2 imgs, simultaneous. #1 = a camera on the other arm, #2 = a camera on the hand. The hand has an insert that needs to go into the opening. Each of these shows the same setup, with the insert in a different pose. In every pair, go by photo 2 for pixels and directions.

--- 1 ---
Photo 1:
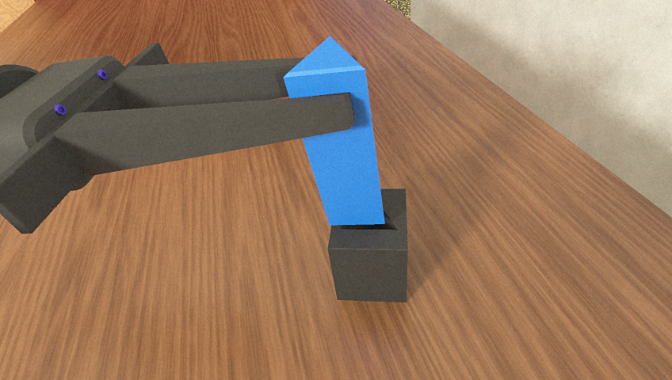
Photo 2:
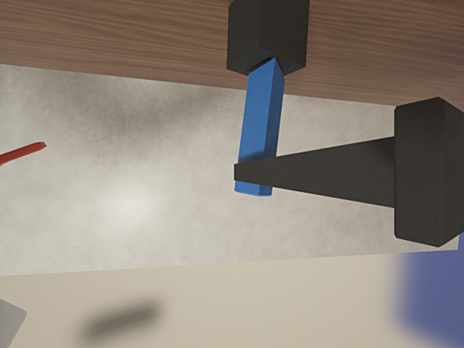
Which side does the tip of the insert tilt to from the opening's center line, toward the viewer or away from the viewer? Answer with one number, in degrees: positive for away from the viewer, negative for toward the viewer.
7.1
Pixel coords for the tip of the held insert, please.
(269,69)

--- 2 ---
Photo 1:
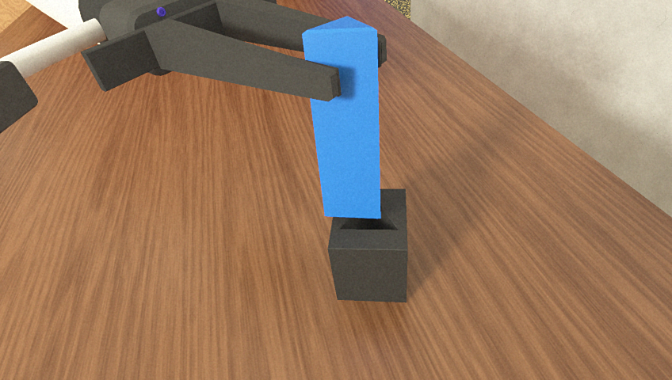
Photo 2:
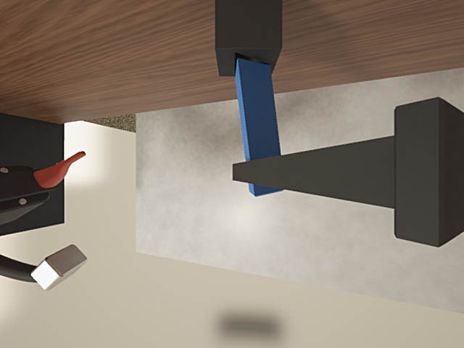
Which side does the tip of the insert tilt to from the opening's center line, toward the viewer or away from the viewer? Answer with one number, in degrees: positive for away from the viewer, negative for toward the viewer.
-1.1
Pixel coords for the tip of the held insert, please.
(247,66)

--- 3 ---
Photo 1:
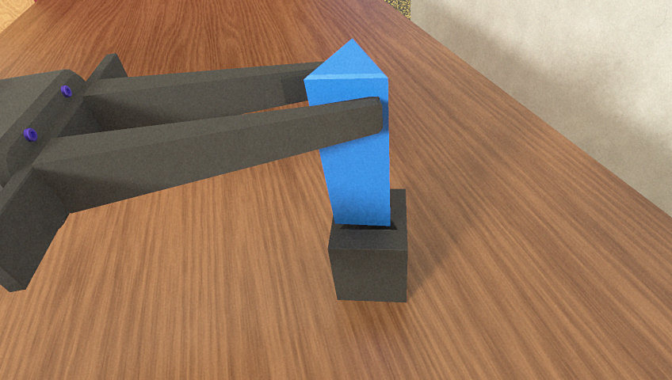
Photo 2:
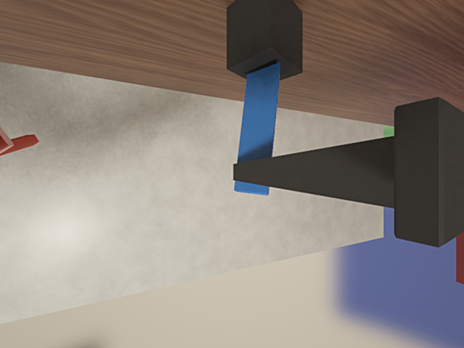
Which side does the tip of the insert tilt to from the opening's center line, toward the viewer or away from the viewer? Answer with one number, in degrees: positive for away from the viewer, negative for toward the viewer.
7.6
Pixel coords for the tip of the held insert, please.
(268,73)

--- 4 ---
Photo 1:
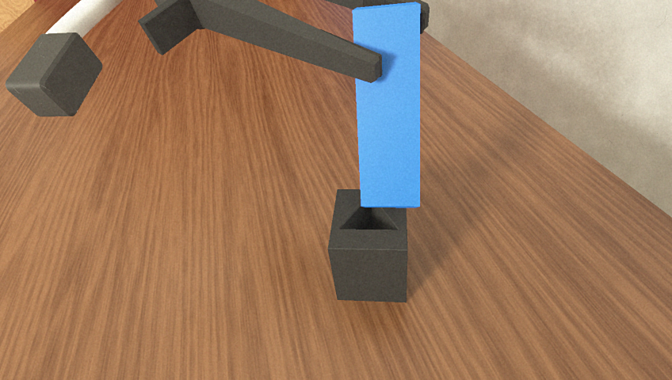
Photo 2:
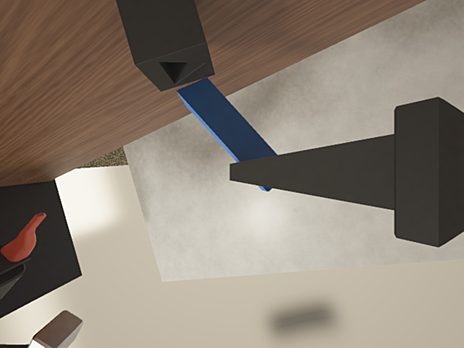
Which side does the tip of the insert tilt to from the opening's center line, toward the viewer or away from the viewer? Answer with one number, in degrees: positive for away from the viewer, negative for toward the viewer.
4.3
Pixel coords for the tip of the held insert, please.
(189,91)

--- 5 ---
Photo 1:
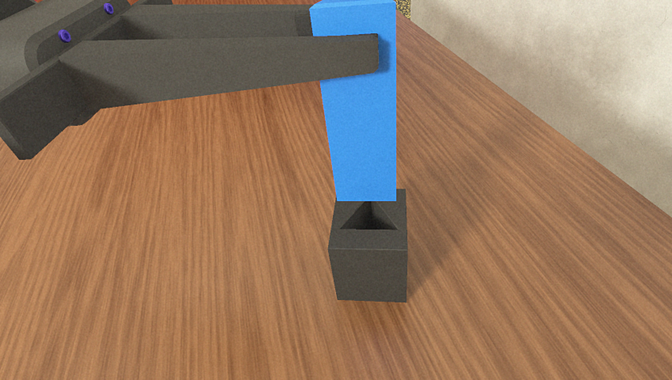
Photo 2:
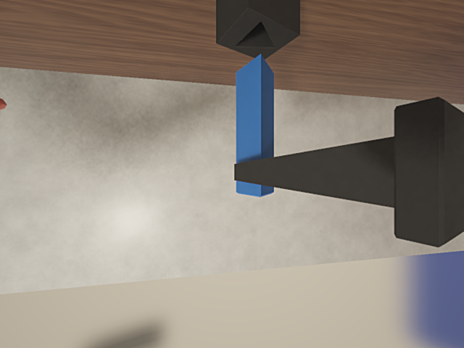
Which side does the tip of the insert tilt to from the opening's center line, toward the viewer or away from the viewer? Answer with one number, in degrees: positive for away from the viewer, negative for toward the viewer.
0.0
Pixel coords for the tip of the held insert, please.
(256,65)

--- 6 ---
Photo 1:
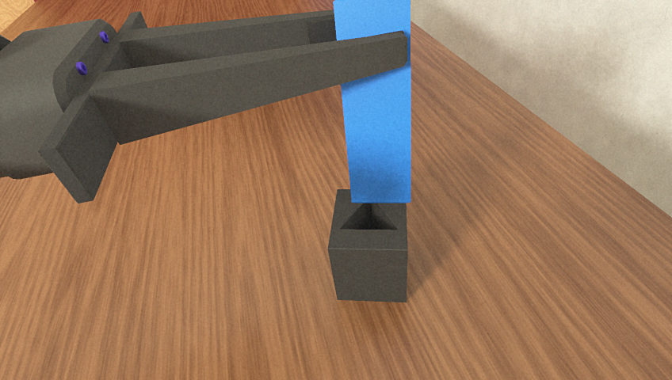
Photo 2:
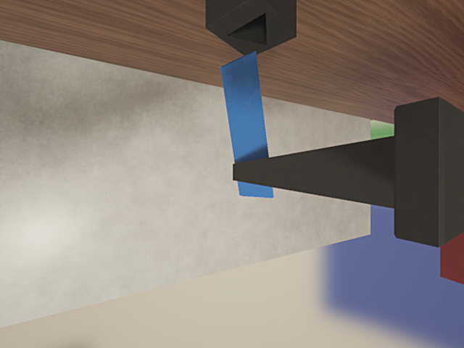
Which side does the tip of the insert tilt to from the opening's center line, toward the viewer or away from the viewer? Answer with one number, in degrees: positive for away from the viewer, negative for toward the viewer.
-9.1
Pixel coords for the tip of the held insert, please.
(244,60)
